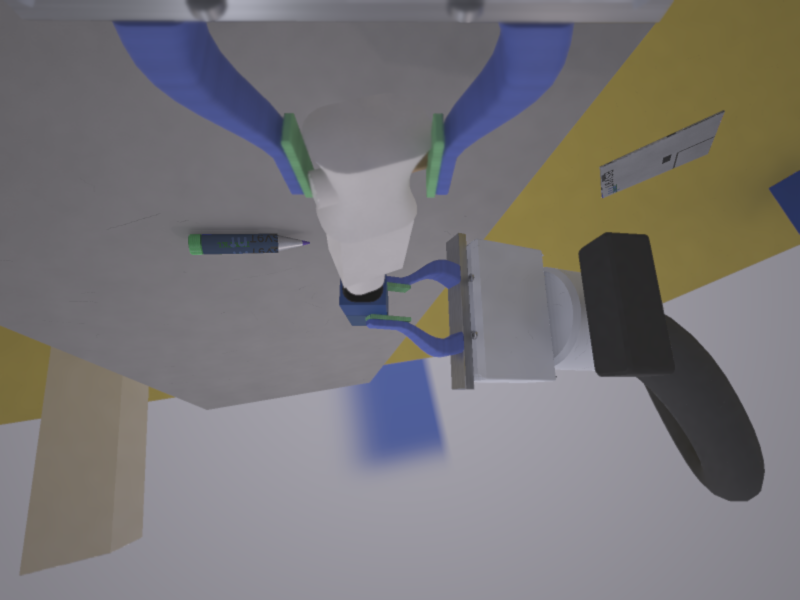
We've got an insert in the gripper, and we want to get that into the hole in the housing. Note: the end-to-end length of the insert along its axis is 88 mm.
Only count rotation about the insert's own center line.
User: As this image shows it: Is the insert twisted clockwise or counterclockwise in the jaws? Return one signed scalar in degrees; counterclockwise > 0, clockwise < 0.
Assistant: 23
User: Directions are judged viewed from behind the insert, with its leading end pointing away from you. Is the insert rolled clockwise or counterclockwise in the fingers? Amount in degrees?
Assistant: counterclockwise, 23°
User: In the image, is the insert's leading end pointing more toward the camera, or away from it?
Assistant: away
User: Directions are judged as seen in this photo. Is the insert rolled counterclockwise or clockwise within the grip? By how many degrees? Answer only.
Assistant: counterclockwise, 23°
